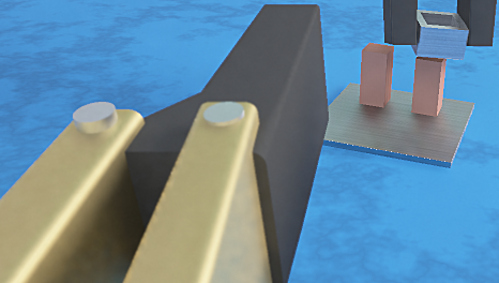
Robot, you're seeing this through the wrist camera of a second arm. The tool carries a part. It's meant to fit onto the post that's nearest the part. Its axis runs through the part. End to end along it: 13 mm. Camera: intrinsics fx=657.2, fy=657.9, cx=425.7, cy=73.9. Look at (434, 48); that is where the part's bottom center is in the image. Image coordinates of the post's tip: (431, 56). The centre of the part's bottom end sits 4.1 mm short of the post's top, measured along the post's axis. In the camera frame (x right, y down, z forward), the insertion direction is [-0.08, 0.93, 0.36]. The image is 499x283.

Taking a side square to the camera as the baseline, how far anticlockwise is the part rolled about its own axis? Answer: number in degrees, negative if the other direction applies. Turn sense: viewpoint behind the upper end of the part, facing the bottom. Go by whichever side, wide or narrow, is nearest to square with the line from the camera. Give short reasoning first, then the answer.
Across its bottom, its midline runs from (411, 47) to (458, 50)
Square to the camera, that would run from (410, 44) to (458, 53)
So it's rolled about 17° anticlockwise
Answer: +17

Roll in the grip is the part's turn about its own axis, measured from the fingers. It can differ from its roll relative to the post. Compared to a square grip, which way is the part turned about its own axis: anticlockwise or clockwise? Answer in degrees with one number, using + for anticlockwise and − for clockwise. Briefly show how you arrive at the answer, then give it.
Across its bottom, its midline runs from (411, 47) to (458, 50)
Square in the fingers, that would run from (411, 46) to (458, 50)
So it's rolled about 2° anticlockwise
Answer: +2

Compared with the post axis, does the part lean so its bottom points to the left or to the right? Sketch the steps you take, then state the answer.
Bottom at (434, 48)
10 mm back along its center line: (438, 26)
If it were straight, that would be at (436, 25)
The difference has a component of 2.1 px to the right
At about 2.42 px/mm, that's 2.1 / 2.42 = 0.9 mm
Its upper end leans asin(0.9 / 10) = 5° that way, so its bottom points to the left
Answer: left

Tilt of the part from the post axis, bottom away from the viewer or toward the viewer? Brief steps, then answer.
Bottom at (434, 48)
10 mm back along its center line: (438, 26)
If it were straight, that would be at (436, 25)
The difference has a component of 0.3 px toward the viewer
At about 0.71 px/mm, that's 0.3 / 0.71 = 0.4 mm
Its upper end leans asin(0.4 / 10) = 2° that way, so its bottom points away from the viewer
Answer: away

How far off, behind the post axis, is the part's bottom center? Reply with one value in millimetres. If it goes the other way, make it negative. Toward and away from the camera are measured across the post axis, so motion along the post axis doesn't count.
-1.7

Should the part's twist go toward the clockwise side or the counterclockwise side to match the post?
clockwise

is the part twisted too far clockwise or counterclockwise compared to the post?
counterclockwise
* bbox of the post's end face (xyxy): [415, 50, 446, 62]
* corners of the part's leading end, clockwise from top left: (406, 37), (452, 41), (464, 60), (416, 56)
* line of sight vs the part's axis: 69°
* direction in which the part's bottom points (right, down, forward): [-0.16, 0.90, 0.40]
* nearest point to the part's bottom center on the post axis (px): (432, 47)
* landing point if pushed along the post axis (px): (434, 57)
